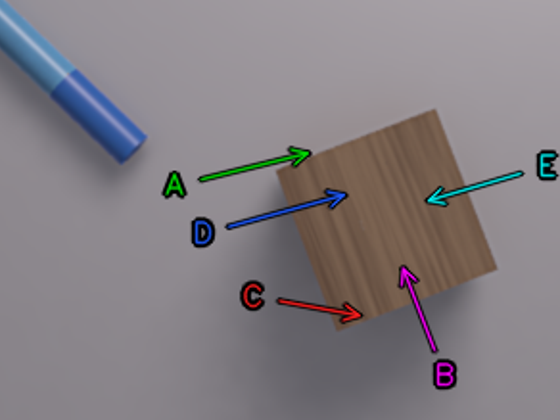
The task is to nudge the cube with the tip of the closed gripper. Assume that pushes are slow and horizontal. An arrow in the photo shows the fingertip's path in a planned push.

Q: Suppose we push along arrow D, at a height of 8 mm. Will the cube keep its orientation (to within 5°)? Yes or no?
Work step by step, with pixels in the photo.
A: The push goes from (228, 226) to (343, 195).
In the photo, it goes mostly right.
The center of mass is at (384, 215).
The push's line passes above the center of mass.
Pushing right, above the center of mass, turns it clockwise.
Answer: No
